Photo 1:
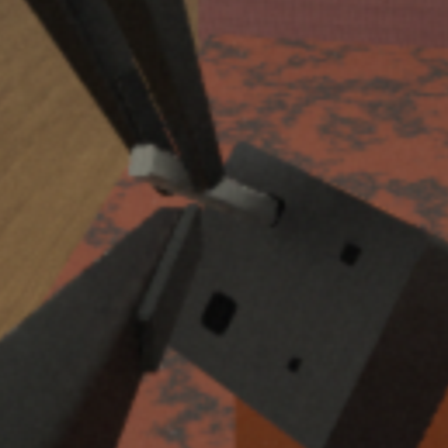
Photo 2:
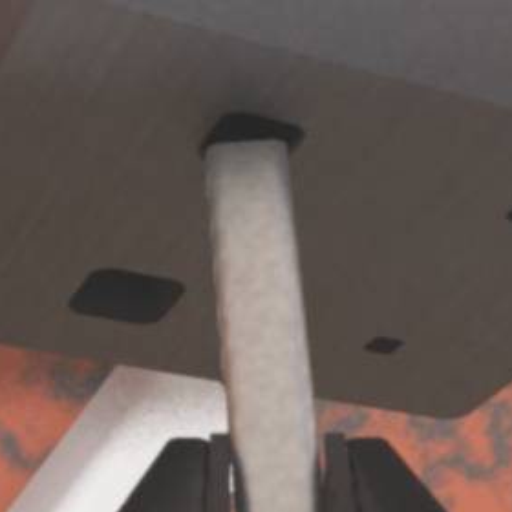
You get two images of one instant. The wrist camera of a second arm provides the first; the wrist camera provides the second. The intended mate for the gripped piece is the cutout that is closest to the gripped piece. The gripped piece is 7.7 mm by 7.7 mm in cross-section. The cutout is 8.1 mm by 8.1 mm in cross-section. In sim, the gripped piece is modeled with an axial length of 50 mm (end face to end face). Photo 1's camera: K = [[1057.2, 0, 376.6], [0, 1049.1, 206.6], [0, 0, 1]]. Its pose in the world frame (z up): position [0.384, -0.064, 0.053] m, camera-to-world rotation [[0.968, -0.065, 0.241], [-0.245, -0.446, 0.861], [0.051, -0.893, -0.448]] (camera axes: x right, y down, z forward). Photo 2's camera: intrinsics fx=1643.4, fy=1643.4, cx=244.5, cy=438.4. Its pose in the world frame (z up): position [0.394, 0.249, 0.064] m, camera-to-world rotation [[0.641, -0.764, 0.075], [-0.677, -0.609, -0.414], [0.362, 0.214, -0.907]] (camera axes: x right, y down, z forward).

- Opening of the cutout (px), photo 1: [270, 210]
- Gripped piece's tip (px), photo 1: [265, 212]
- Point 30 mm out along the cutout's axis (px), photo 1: [197, 178]
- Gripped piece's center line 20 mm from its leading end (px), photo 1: [220, 193]
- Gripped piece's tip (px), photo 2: [246, 163]
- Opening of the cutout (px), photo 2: [250, 143]
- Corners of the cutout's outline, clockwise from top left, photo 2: [229, 111], [307, 130], [270, 173], [194, 156]
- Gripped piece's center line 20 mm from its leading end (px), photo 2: [264, 353]
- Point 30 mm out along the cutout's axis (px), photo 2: [261, 431]
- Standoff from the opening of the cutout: 2 mm
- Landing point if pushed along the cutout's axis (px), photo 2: [245, 149]
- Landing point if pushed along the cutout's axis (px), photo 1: [269, 213]
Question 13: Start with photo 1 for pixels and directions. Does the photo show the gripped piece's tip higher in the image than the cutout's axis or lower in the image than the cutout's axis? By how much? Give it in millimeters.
1 mm lower
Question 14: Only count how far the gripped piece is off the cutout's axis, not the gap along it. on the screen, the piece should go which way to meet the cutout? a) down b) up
b
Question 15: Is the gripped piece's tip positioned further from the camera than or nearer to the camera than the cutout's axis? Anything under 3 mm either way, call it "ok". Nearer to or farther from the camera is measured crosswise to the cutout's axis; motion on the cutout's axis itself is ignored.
ok
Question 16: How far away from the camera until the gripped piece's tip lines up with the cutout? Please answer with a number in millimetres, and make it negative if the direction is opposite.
0
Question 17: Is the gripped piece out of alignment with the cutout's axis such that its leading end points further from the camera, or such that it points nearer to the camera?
Further
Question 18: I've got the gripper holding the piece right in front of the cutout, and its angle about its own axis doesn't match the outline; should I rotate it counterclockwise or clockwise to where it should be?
Rotate it 25° clockwise.
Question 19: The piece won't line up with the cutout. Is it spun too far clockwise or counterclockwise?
It's spun 25° too far counterclockwise.
